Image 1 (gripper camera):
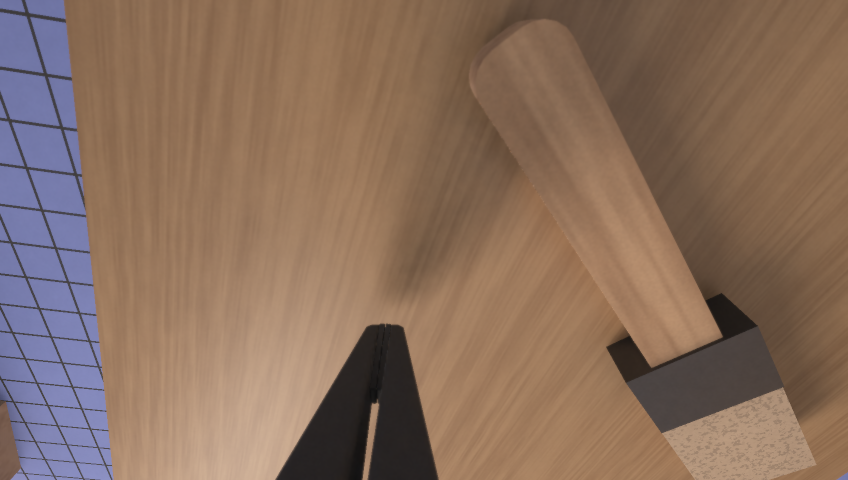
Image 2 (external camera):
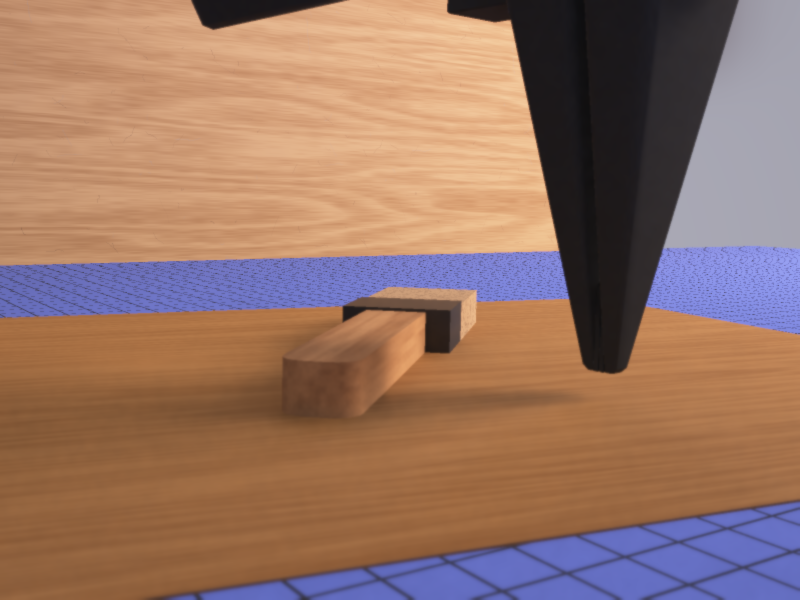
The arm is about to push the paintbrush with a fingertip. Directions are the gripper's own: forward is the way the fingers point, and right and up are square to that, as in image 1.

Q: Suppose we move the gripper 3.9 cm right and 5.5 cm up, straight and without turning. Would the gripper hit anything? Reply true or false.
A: true
